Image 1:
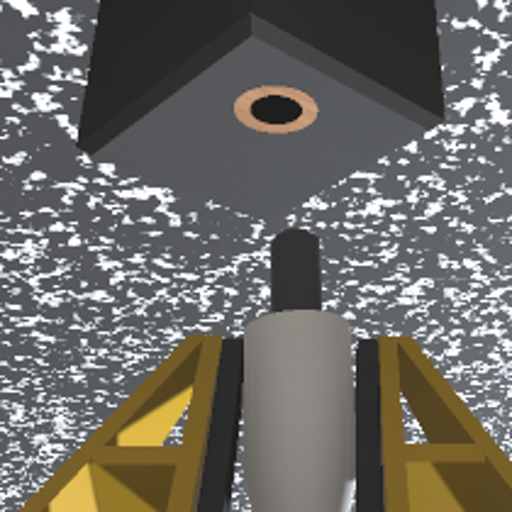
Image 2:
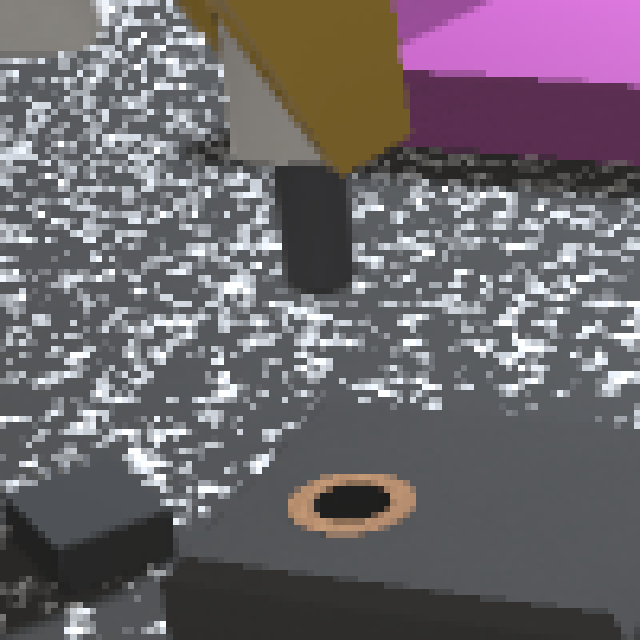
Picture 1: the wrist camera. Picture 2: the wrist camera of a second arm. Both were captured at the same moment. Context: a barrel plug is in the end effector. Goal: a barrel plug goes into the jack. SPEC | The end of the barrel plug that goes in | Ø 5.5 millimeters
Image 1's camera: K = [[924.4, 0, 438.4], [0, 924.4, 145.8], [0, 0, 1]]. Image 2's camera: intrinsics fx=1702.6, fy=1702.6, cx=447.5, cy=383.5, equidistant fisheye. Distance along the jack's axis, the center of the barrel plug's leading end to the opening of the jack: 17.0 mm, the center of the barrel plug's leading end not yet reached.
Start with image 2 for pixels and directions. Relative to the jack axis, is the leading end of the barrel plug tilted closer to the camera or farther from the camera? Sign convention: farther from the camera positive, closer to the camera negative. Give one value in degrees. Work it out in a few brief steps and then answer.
If it were straight, the barrel plug would be seen about 69° from end-on
It's seen about 71° from end-on
Its tail end leans 71 - 69 = 2° farther from the camera, so its leading end points closer to the camera
=> -2

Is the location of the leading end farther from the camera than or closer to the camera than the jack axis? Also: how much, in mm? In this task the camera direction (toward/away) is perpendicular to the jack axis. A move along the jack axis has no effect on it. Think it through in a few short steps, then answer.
Image 2: leading end at (322, 287), jack at (351, 502)
Image 1: leading end at (295, 236), jack at (276, 110)
Let g be the gap along the axis, d the offset away from image 2's camera, and s the offset to the right in image 2
s ≈ -0.8 mm
In image 2 it looks 16.1 mm out along the axis: 0.88 g + 0.47 d = 16.1
In image 1 it looks 2.5 mm across the axis (right is positive): 0.97 d - 0.24 s = 2.5
Solving: g = 17.0 mm, d = 2.4 mm
=> 2.4 mm farther
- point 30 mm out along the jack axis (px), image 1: (268, 350)
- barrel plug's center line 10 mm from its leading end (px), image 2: (309, 157)
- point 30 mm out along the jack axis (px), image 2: (318, 126)
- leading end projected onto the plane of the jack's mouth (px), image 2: (340, 489)
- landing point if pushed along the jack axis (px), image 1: (297, 109)

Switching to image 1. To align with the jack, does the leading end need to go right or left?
left
